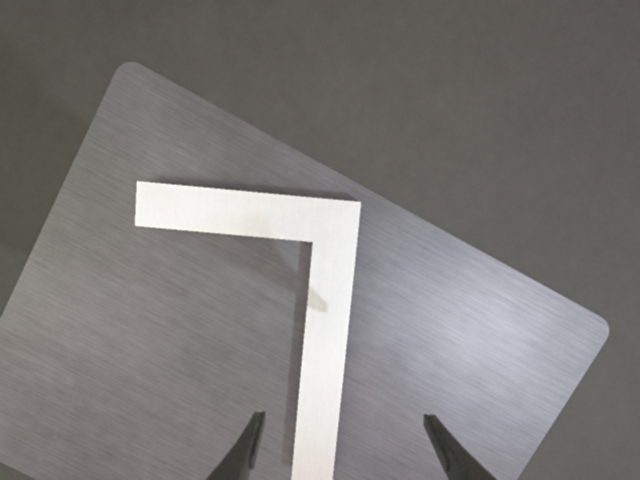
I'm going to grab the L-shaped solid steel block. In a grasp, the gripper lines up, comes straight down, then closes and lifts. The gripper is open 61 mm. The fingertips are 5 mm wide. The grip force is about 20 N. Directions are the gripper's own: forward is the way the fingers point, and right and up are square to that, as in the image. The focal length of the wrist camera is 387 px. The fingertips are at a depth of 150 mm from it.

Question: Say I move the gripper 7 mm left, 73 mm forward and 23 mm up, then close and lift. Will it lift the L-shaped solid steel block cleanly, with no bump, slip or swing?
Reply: Yes
